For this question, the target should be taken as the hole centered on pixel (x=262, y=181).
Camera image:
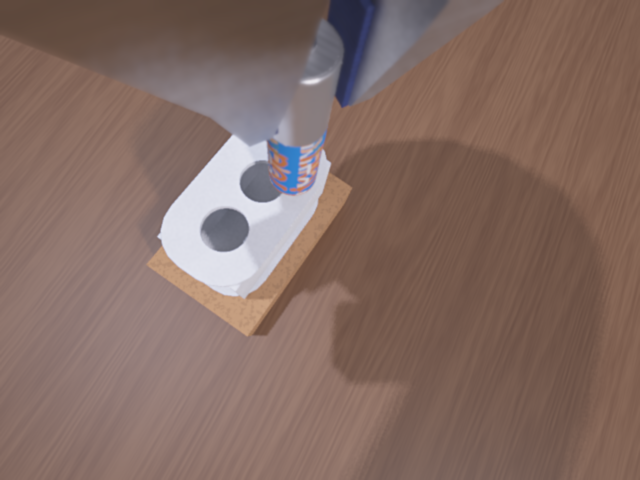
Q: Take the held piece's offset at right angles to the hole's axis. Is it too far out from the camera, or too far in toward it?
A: Too far in toward the camera, 0.8 mm.
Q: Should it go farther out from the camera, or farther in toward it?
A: Farther out from the camera, 0.8 mm.
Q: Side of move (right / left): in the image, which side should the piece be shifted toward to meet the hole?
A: Left
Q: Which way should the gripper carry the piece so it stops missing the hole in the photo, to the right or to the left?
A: It should carry it to the left.
